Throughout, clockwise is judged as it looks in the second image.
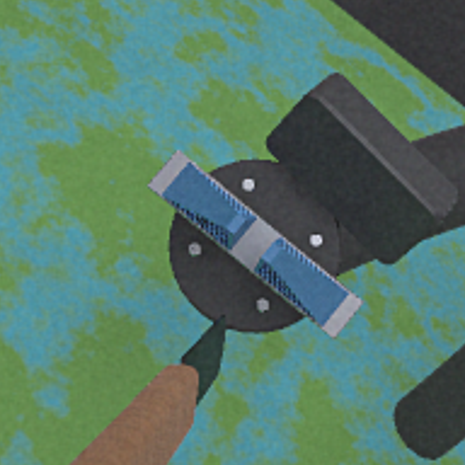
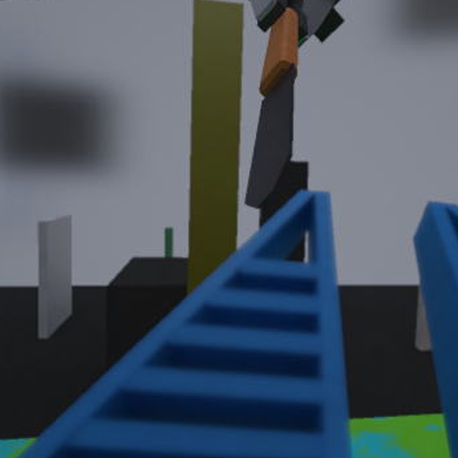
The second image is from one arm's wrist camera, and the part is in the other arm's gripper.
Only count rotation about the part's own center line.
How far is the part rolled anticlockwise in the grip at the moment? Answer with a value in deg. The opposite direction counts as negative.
7
